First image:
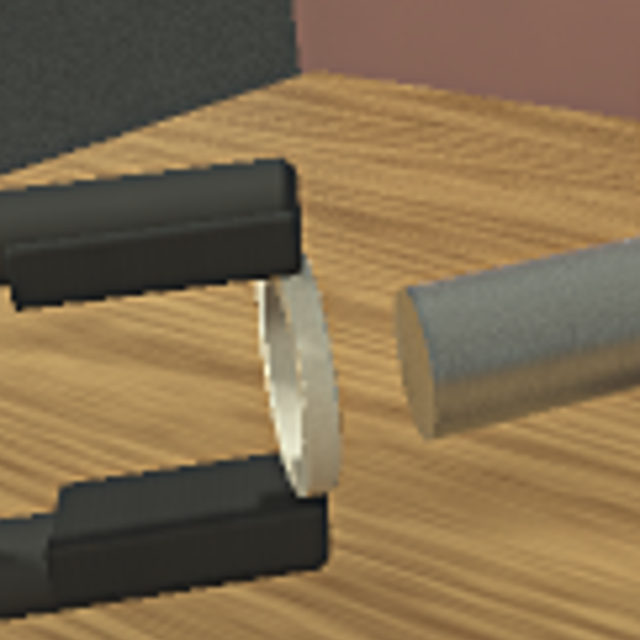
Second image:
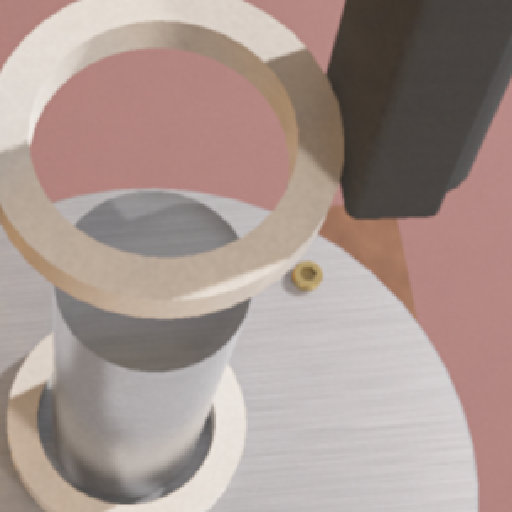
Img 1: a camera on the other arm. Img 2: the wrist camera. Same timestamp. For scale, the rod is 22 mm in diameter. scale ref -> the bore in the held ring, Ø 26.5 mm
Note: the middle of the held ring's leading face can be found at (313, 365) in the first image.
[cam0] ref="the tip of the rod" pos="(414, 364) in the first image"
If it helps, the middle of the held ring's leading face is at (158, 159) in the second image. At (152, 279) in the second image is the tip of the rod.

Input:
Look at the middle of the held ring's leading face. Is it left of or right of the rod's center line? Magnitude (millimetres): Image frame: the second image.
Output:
1.6 mm left

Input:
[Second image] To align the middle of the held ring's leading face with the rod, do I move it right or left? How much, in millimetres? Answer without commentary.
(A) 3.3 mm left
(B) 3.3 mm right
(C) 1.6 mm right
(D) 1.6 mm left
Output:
C

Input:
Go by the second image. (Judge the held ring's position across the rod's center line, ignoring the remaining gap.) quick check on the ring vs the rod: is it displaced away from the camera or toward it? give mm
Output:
away from the camera, 7.0 mm

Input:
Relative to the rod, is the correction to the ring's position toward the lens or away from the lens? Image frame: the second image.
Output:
Toward the lens

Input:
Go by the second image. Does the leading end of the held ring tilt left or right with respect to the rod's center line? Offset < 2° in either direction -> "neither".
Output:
neither
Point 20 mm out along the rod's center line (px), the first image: (272, 398)
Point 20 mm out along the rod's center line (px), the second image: (170, 186)
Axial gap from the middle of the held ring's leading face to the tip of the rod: 12.8 mm
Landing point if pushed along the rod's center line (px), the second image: (148, 220)
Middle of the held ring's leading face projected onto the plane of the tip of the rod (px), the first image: (401, 344)
